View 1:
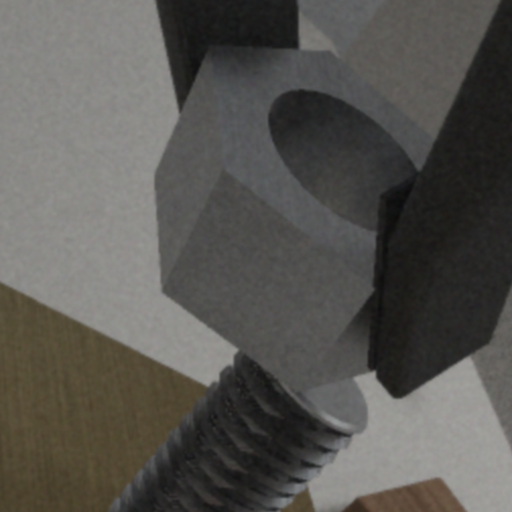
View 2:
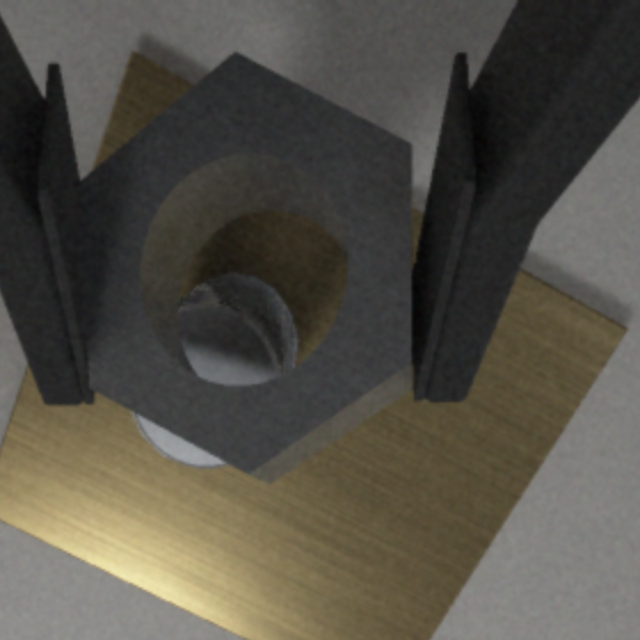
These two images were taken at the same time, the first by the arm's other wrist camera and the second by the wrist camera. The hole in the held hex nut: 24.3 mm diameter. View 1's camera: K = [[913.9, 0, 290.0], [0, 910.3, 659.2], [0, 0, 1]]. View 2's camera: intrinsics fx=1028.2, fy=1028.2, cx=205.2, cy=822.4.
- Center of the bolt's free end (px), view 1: (318, 372)
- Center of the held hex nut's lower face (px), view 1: (279, 274)
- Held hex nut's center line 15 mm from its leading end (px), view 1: (330, 194)
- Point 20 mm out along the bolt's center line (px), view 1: (405, 277)
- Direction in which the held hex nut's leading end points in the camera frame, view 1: [-0.47, 0.39, 0.79]
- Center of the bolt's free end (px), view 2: (203, 390)
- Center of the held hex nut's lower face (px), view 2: (266, 311)
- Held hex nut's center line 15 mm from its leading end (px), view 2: (249, 284)
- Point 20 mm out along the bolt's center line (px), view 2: (185, 417)
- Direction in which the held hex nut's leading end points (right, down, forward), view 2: [0.19, -0.25, 0.95]
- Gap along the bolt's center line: 9 mm
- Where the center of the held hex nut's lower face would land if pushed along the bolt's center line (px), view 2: (270, 304)
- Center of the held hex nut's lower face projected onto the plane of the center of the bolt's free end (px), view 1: (244, 317)

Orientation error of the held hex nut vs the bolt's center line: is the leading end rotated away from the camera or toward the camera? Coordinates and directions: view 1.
Away

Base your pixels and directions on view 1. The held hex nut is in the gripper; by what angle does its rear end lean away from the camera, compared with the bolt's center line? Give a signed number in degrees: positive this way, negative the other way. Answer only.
-17

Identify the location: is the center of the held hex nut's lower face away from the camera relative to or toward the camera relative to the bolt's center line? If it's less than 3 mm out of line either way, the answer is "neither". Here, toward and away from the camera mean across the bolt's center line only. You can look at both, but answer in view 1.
Toward

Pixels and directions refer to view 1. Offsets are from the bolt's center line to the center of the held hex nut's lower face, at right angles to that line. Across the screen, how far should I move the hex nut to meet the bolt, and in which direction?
14 mm to the right

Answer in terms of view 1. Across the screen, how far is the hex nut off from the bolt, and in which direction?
14 mm to the left

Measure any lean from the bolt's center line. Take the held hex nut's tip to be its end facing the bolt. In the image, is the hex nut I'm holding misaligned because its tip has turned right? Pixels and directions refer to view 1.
Yes

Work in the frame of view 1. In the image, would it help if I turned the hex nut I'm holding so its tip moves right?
No

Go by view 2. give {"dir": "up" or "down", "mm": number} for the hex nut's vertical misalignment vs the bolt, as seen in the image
{"dir": "up", "mm": 12}

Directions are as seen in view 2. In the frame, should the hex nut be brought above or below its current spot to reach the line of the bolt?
Below
